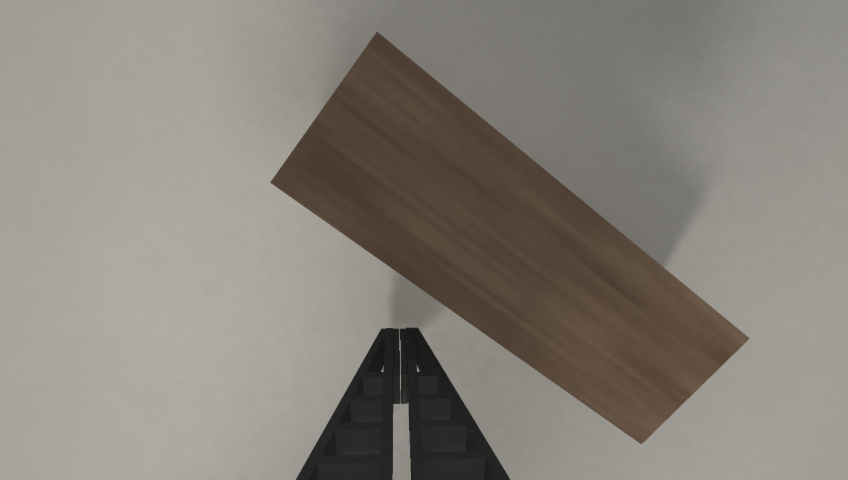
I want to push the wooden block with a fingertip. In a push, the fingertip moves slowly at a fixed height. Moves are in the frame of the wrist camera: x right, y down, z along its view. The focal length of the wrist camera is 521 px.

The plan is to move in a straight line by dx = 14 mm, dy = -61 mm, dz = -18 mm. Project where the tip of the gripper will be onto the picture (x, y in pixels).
(448, 132)

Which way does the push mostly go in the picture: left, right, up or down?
up

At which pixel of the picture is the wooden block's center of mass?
(507, 237)

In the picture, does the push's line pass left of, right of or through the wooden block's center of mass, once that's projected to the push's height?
Left of it

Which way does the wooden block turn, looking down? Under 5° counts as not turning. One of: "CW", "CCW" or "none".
CW

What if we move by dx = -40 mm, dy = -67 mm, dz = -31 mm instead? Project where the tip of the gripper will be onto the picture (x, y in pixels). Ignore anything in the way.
(235, 97)
